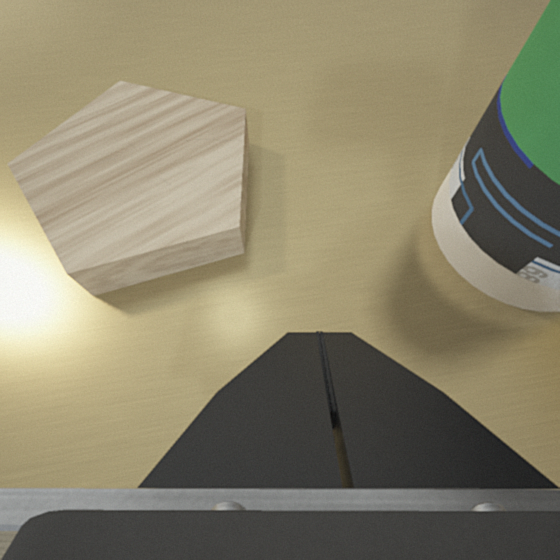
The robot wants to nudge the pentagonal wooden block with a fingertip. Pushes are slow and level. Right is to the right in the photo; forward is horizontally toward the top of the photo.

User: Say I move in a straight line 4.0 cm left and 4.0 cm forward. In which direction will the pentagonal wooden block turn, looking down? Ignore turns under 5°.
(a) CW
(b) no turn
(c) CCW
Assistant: b

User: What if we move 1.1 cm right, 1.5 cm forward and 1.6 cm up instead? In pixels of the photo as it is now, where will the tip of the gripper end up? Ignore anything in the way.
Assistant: (364, 263)
